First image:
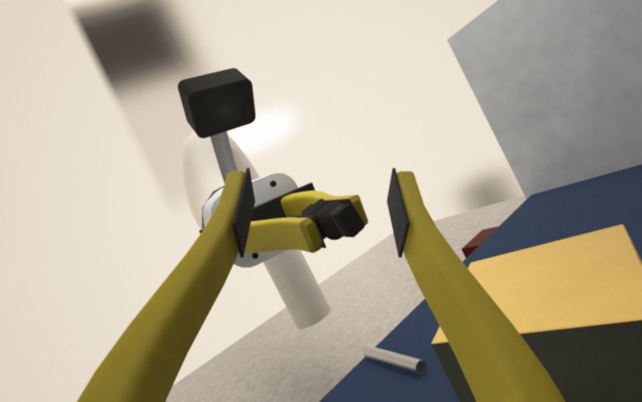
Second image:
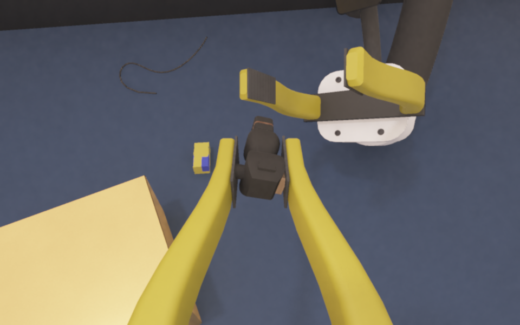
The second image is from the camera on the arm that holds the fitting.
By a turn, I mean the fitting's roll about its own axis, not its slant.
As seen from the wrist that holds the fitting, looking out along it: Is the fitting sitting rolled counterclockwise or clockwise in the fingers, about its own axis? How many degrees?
Clockwise, 14 deg
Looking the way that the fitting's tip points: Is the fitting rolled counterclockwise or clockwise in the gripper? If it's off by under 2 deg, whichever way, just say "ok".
Clockwise
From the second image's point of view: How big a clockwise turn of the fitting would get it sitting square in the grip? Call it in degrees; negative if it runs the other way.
-14
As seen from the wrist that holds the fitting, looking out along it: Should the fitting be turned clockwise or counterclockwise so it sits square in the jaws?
Counterclockwise
